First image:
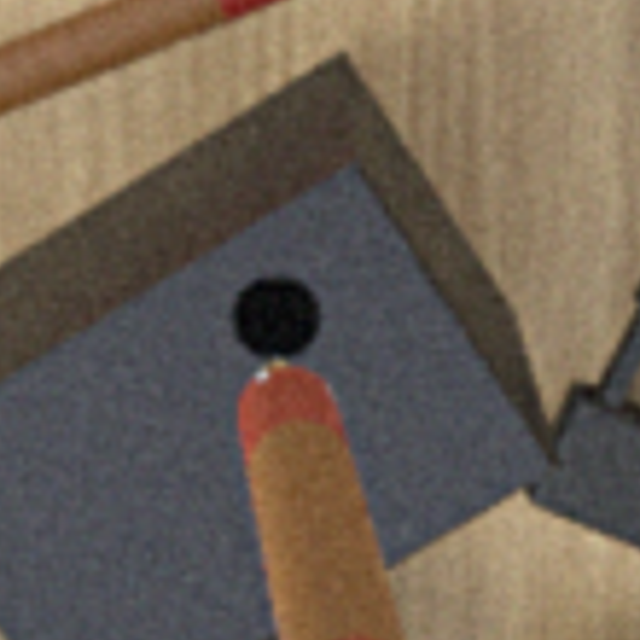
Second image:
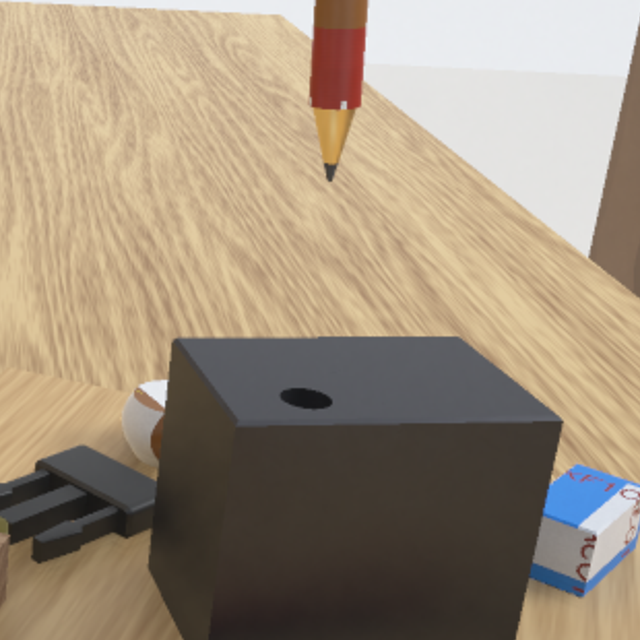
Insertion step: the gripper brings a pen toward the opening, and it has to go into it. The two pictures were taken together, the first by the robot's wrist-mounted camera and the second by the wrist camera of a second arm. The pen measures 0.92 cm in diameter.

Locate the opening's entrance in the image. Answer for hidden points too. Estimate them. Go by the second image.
(306, 398)
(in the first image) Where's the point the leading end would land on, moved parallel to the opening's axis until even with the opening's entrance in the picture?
(272, 222)
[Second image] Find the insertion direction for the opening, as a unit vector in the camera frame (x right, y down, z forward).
[-0.05, 0.93, 0.36]
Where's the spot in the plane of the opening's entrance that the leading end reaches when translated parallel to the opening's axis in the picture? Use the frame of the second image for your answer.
(295, 419)
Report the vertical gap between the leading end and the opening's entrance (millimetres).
48.5 mm
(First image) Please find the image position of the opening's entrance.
(276, 318)
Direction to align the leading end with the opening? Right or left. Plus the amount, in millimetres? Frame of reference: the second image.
right, 1.5 mm
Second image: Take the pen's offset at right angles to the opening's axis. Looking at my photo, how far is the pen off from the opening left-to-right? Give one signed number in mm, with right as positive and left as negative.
-1.5 mm
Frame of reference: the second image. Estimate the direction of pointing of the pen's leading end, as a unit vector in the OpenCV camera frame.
[0.02, 0.94, 0.33]
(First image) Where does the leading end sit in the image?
(274, 362)
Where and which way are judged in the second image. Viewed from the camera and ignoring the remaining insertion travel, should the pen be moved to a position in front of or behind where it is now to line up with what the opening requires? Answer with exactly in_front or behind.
behind
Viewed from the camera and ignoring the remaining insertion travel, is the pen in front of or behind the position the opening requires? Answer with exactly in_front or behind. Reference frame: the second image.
in_front
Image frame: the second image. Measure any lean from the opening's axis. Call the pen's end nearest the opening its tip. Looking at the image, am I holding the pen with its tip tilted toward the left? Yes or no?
No
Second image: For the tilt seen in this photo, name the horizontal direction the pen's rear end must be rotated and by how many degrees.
Right, 4°
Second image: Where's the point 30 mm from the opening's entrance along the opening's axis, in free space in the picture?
(326, 258)
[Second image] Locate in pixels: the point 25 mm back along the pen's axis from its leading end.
(338, 43)
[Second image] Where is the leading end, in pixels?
(329, 180)
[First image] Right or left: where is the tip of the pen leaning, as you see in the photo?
left
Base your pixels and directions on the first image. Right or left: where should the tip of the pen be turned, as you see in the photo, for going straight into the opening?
right
